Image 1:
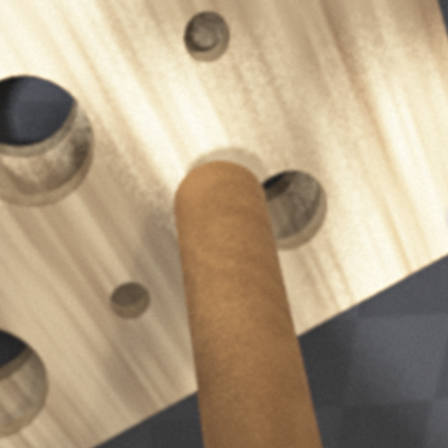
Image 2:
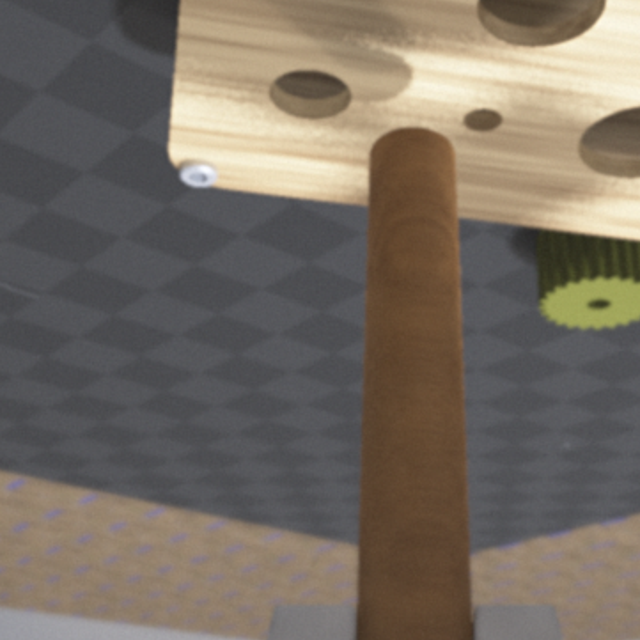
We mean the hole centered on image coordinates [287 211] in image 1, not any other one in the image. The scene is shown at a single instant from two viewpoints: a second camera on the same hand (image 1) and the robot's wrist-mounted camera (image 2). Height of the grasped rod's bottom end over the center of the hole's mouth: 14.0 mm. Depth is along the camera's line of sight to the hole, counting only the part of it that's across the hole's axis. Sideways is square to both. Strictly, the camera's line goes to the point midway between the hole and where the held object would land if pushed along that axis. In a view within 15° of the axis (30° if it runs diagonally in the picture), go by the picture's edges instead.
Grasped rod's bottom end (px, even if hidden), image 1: (218, 200)
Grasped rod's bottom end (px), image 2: (412, 151)
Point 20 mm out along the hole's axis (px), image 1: (323, 273)
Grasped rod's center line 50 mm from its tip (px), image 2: (413, 451)
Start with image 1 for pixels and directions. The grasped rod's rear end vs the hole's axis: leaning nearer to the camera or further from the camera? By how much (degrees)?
Further, 2 degrees
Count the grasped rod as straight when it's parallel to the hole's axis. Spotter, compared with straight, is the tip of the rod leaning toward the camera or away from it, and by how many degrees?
Toward the camera, 2°
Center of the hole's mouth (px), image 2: (310, 95)
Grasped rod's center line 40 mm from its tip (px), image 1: (251, 385)
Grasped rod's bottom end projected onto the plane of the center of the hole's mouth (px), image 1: (198, 157)
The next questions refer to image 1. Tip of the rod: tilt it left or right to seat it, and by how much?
Left by 9°
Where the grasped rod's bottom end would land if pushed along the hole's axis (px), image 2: (412, 76)
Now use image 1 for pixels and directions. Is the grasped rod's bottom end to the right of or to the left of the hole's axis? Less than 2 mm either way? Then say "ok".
Left
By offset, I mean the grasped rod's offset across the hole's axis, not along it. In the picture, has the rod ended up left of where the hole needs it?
Yes
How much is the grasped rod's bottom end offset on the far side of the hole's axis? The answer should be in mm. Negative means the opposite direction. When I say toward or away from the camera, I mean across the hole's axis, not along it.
-15
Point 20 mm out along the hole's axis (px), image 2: (304, 202)
